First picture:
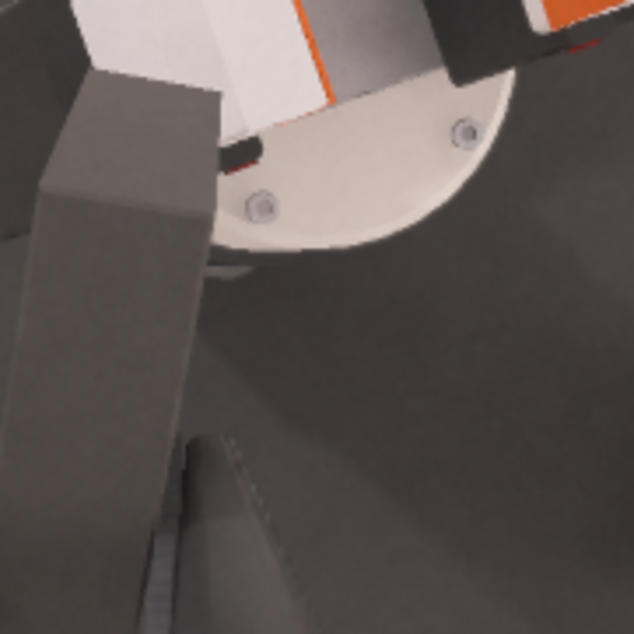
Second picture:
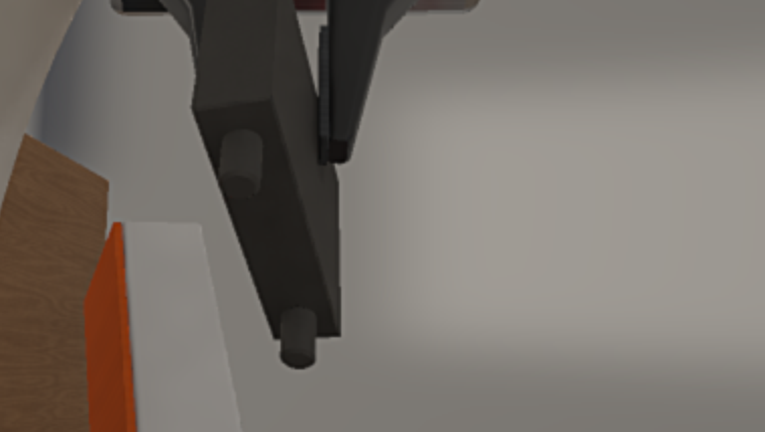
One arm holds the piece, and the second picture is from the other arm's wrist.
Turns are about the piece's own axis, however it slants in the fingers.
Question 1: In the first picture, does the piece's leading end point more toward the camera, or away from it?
Away
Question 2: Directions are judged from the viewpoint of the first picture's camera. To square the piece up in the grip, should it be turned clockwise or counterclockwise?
Counterclockwise
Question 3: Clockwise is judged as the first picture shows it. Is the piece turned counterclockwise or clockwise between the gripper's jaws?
Clockwise
